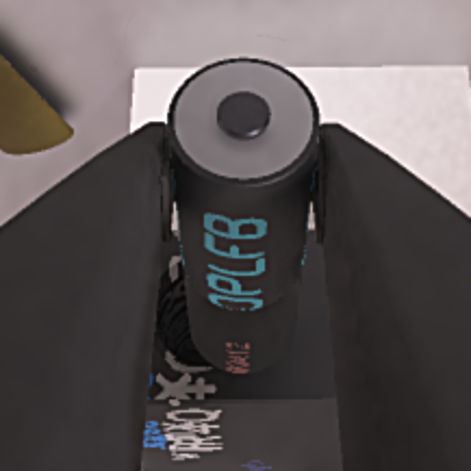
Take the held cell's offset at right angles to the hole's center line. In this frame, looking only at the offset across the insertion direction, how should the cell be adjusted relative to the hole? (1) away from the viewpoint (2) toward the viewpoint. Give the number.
1

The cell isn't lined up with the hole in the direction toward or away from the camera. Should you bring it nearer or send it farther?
Farther

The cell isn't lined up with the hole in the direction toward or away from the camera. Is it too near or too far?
Too near

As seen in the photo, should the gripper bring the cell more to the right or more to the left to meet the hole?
It should bring it more to the left.
